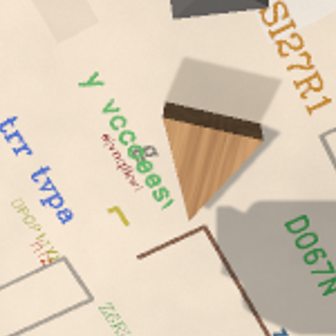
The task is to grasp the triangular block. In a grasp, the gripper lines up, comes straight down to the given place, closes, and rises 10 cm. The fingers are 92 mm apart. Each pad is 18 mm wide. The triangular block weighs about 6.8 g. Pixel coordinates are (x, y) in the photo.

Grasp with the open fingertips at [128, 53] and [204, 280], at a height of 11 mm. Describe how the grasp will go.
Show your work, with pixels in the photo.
Way in: clear.
The fingers overlap it by 6 mm from their tips.
Width at the pads: 40 mm
Once gripped, the pads press on it head-on.
Weight: about 6.8 g
Center of mass: [205, 151], 10 mm horizontally from the middle of where it's gripped
The pads can hold that.
Answer: It's held firmly, and lifts cleanly.
